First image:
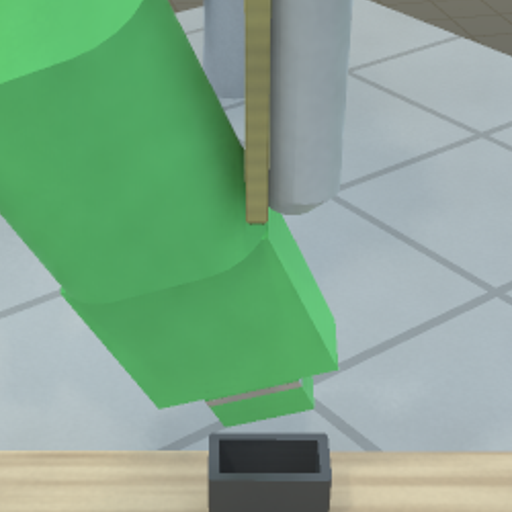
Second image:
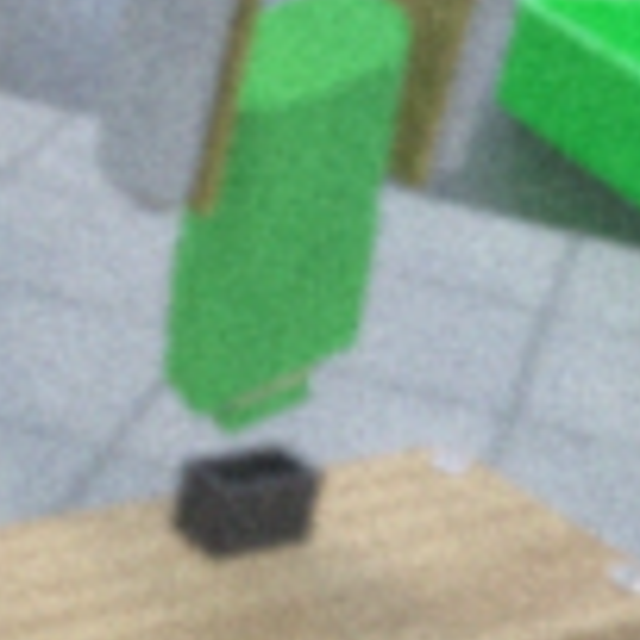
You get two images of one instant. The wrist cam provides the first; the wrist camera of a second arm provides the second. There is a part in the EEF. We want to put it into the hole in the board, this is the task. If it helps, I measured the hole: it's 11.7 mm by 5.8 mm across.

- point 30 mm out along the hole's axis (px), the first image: (276, 227)
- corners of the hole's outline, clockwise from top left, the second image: (197, 462), (277, 448), (311, 471), (230, 486)
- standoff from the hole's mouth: 7 mm
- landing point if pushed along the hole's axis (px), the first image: (268, 444)
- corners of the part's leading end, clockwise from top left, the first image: (227, 393), (311, 374), (313, 409), (228, 427)
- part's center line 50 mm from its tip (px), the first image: (43, 63)
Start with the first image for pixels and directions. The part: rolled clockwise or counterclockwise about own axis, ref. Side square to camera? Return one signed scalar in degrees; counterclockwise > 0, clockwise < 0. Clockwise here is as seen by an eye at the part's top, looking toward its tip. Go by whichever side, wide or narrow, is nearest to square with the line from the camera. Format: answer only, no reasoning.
-26.6
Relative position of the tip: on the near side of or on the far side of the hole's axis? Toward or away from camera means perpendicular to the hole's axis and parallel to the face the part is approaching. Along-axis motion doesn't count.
far side
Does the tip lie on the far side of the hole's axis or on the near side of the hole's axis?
far side
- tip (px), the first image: (269, 401)
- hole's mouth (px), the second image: (254, 466)
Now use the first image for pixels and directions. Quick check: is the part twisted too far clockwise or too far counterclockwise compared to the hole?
clockwise
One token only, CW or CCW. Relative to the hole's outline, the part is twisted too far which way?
CW
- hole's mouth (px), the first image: (269, 456)
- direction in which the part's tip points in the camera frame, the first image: [0.37, 0.48, 0.80]
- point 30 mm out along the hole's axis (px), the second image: (311, 214)
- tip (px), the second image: (254, 405)
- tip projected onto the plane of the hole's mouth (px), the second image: (242, 458)
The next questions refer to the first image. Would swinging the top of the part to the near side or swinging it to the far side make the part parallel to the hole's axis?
far side
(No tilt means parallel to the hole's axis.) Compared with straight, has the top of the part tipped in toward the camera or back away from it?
It has tipped 19.2 degrees in toward the camera.
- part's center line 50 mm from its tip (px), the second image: (298, 73)
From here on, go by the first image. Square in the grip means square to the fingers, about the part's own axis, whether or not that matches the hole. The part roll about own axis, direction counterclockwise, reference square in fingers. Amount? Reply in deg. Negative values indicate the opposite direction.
+0.3
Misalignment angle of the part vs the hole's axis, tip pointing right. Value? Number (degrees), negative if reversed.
+20.6
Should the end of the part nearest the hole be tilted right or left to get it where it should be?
left
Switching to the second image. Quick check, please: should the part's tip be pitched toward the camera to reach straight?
Yes
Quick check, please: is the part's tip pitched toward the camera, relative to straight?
No
